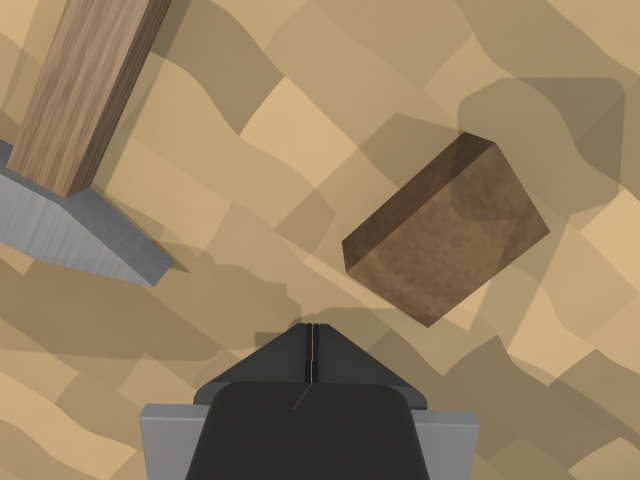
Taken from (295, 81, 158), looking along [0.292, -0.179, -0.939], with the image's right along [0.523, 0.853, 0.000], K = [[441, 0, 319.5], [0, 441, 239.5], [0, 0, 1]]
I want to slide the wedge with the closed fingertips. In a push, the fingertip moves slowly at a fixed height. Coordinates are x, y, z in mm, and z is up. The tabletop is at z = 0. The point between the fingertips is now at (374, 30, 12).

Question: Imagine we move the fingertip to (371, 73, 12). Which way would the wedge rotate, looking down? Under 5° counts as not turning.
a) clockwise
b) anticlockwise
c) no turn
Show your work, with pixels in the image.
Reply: The push goes from (312, 340) to (410, 280).
In the image, it goes mostly right.
The center of mass is at (439, 231).
The push's line passes below the center of mass.
Pushing right, below the center of mass, turns it counterclockwise.
Answer: b
